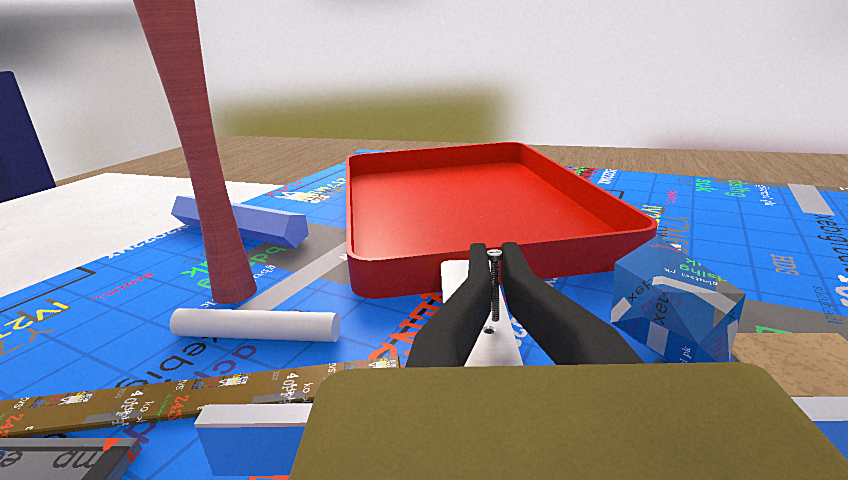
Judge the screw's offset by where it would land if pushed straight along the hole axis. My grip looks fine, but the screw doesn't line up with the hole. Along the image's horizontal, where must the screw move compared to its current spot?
To the left of it.
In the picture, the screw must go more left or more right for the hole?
More left
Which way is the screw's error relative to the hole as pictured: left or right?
Right
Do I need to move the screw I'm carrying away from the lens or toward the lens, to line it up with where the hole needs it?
I need to move it toward the lens.
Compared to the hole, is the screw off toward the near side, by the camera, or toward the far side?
Toward the far side, 2.5 mm.
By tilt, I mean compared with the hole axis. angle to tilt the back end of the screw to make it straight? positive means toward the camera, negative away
+3.6°
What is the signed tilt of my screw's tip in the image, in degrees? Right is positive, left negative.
1.5°
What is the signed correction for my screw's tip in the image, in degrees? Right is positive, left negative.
-1.5°
